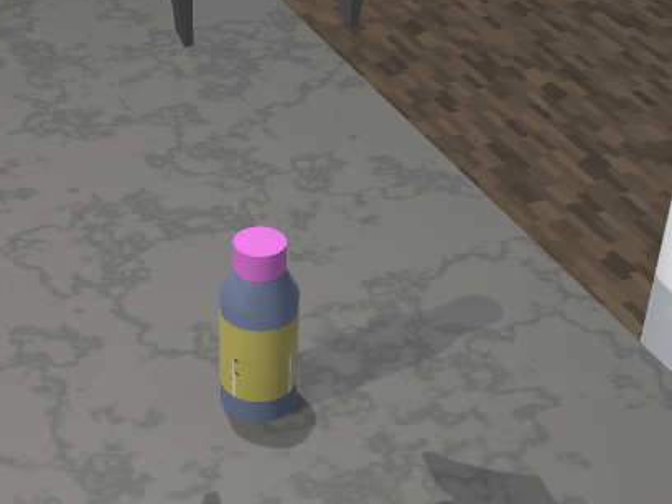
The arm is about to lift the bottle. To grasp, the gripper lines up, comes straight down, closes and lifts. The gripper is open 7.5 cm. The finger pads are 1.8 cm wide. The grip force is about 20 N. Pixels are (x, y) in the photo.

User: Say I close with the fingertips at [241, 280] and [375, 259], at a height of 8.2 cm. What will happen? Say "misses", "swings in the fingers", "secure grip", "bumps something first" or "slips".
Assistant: bumps something first
